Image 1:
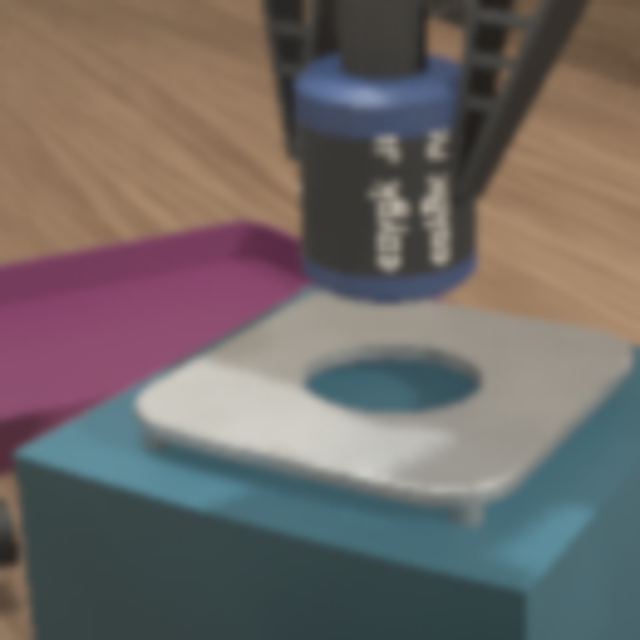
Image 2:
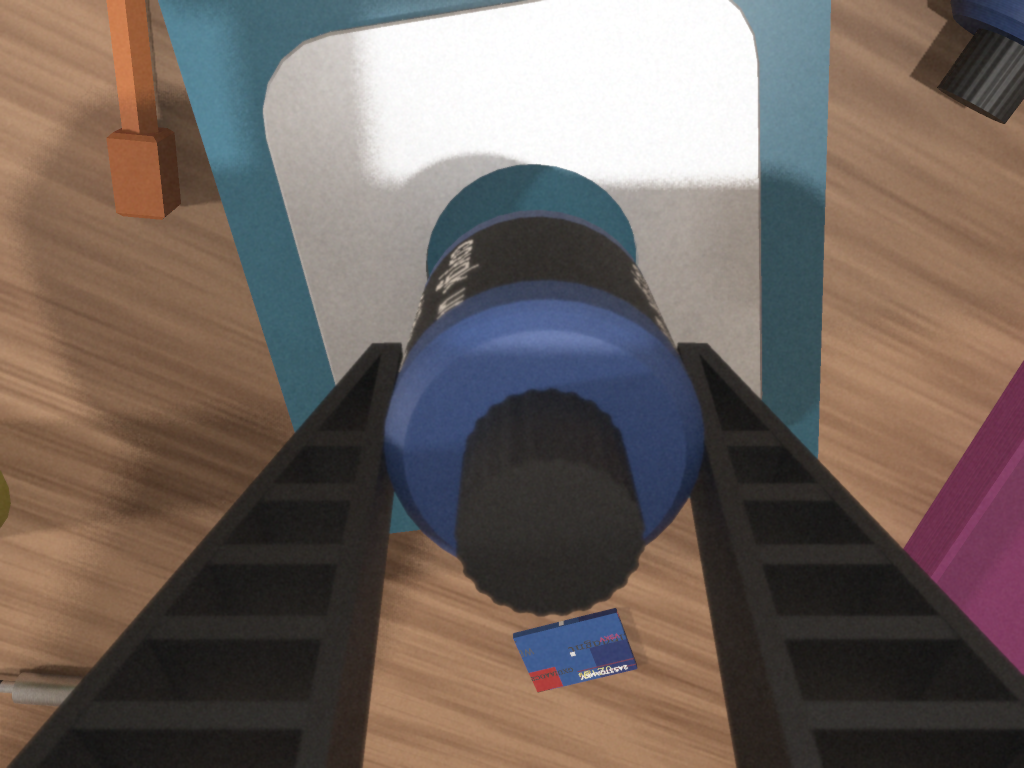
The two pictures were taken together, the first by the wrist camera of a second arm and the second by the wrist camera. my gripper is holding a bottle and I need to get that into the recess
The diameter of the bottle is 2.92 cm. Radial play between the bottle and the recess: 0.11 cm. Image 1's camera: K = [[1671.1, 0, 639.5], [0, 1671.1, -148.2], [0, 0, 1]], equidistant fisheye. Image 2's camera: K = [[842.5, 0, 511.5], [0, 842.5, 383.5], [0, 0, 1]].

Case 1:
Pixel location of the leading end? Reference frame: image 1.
x=390, y=275
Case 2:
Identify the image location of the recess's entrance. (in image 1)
x=391, y=377
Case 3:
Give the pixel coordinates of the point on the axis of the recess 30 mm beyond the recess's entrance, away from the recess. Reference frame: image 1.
x=391, y=211
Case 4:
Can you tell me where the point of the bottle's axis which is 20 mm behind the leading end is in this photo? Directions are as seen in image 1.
x=386, y=162
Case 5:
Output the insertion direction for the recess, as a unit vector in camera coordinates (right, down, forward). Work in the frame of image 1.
[-0.04, 1.00, 0.08]
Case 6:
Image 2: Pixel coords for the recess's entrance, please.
x=532, y=270
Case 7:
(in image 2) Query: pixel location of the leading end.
x=535, y=319
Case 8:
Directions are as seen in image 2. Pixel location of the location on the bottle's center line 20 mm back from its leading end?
x=539, y=386
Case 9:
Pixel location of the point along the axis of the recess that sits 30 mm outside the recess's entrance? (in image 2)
x=537, y=361
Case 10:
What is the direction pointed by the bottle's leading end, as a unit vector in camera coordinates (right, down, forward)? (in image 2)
[0.00, -0.42, 0.91]
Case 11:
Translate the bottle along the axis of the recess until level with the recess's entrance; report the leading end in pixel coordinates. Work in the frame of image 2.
x=532, y=268
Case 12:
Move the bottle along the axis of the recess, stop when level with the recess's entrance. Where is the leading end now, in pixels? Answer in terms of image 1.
x=390, y=378
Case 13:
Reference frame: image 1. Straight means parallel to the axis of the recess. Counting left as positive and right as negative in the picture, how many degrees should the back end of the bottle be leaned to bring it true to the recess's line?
-2°
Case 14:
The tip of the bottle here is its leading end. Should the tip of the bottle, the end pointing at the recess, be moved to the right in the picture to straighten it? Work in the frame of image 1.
No
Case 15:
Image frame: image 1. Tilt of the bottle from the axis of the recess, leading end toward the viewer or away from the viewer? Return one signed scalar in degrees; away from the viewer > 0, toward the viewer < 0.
+3
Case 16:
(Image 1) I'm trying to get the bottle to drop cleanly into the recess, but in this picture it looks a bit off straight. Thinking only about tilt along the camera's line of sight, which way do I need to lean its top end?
Away from the camera
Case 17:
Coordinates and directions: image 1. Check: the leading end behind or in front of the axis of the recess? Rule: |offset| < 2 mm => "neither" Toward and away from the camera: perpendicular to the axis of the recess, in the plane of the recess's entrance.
neither
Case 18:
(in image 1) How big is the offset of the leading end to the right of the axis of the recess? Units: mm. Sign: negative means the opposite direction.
-0.2
